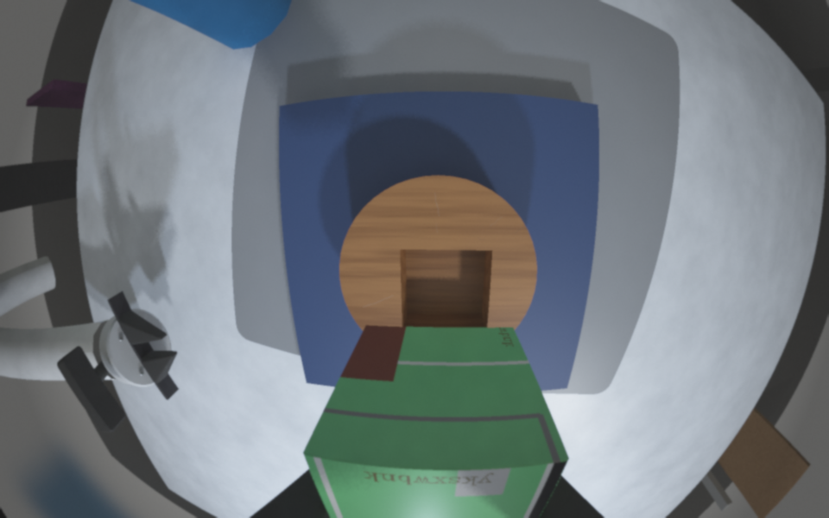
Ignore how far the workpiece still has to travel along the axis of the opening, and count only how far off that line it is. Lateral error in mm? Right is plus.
-3 mm
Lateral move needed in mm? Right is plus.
3 mm
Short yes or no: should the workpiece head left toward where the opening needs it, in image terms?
No
